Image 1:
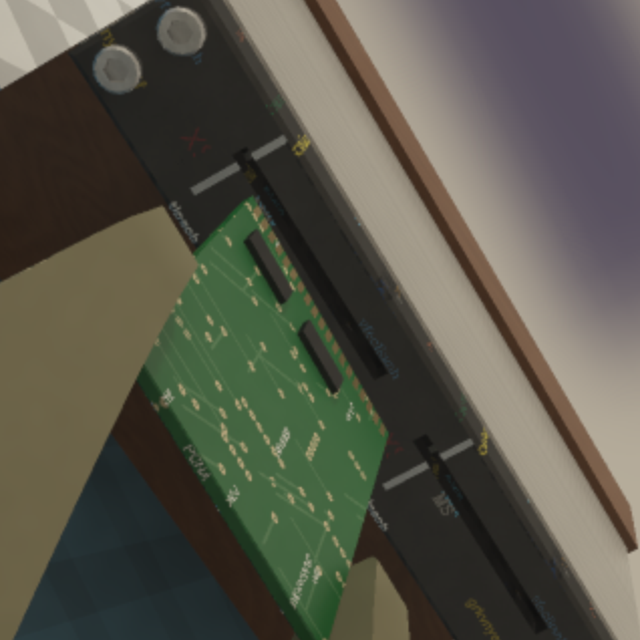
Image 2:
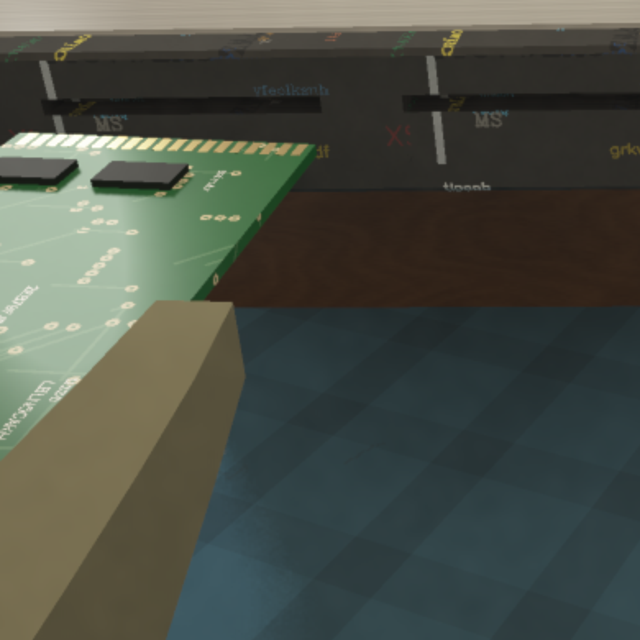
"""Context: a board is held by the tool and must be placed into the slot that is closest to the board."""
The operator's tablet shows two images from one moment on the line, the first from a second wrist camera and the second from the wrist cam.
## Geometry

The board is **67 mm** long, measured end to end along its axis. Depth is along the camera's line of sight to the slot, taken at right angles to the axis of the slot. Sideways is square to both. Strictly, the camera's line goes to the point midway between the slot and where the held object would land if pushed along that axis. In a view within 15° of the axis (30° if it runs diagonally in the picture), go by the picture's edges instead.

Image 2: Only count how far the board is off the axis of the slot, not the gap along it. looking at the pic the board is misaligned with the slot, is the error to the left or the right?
to the right
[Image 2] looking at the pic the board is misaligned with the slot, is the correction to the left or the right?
to the left
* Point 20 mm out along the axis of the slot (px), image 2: (120, 159)
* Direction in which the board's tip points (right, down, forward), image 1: [-0.01, -0.36, 0.93]
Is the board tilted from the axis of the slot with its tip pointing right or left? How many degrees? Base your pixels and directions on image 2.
2° right
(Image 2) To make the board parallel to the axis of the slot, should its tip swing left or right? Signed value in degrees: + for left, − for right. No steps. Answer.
2
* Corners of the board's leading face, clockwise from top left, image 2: (21, 132), (315, 143), (316, 154), (24, 143)
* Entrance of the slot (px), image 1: (312, 267)
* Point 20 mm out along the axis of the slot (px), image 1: (295, 304)
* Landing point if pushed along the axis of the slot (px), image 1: (330, 290)
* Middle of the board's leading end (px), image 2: (168, 143)
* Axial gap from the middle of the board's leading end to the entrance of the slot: 15 mm
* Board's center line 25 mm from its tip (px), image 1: (289, 374)
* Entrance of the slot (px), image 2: (181, 106)
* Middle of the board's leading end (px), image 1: (318, 320)
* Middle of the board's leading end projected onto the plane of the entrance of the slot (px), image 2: (211, 103)
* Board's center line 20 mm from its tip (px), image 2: (96, 209)
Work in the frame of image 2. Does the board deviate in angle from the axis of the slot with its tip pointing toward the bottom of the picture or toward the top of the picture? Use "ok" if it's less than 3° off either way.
ok
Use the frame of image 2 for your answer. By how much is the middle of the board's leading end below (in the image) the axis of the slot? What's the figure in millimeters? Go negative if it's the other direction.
0
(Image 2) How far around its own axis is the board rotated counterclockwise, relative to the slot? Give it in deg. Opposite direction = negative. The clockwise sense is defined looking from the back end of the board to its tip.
-2
